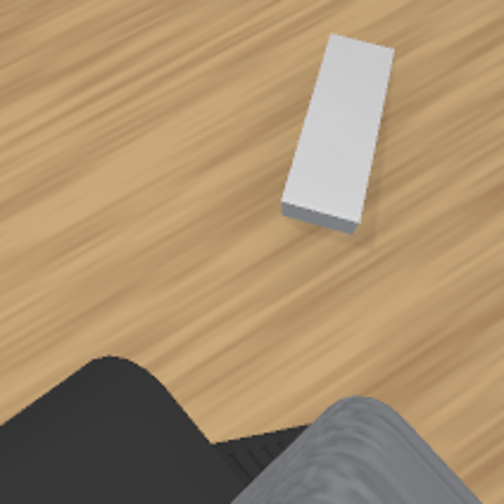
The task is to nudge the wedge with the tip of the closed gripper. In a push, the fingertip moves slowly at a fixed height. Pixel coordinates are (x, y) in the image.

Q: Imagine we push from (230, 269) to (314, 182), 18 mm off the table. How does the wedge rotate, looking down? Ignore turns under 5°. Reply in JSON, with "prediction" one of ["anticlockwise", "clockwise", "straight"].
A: {"prediction": "straight"}
